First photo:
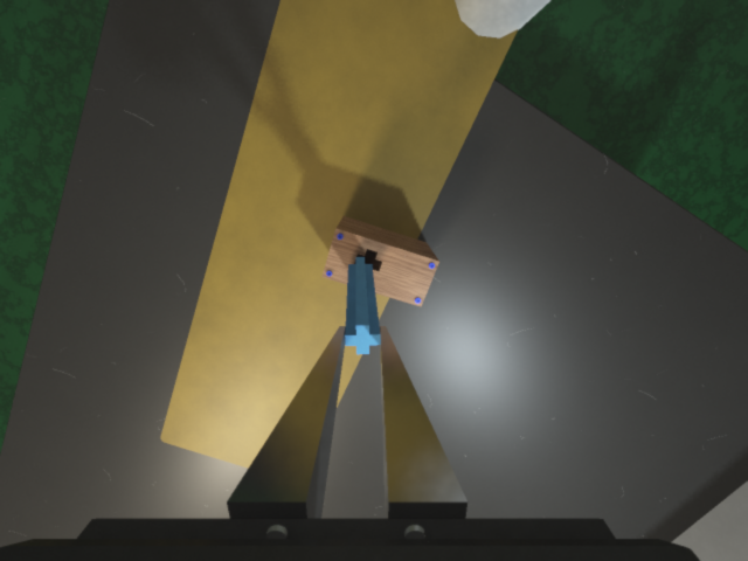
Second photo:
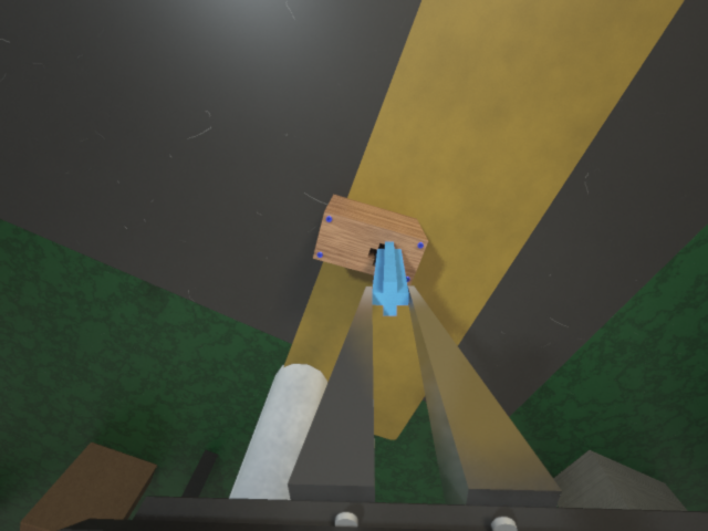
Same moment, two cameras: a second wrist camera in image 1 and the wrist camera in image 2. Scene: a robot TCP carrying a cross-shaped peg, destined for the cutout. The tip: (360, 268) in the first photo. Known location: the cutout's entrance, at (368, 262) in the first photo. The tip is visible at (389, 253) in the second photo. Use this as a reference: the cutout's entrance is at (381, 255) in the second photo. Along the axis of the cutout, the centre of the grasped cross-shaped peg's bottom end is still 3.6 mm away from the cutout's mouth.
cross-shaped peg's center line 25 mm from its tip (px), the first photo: (360, 280)
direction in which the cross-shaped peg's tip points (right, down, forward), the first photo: [-0.05, -0.44, 0.90]
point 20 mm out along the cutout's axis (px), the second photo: (381, 264)
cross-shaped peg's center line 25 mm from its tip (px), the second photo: (389, 260)
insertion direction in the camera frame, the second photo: [0.05, -0.40, 0.91]
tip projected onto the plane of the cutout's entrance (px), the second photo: (389, 251)
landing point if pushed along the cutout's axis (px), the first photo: (360, 267)
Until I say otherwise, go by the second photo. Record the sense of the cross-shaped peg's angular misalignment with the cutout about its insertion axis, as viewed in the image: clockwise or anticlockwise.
anticlockwise
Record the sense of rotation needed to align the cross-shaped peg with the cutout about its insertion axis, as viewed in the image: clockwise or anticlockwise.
clockwise
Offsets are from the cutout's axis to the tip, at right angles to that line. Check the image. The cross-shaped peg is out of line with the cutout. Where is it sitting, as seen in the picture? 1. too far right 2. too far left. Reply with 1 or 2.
1
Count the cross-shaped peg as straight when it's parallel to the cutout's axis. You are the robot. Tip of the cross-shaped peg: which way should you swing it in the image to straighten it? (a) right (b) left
b
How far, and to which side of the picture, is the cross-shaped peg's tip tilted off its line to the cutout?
2° to the right
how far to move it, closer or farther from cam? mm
farther, 3.1 mm
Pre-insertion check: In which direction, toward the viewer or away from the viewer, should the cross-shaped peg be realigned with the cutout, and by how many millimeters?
Away from the viewer, 3.1 mm
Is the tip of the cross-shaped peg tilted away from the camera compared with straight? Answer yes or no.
yes
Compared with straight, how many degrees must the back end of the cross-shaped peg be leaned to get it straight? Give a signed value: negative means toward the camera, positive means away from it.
+7°
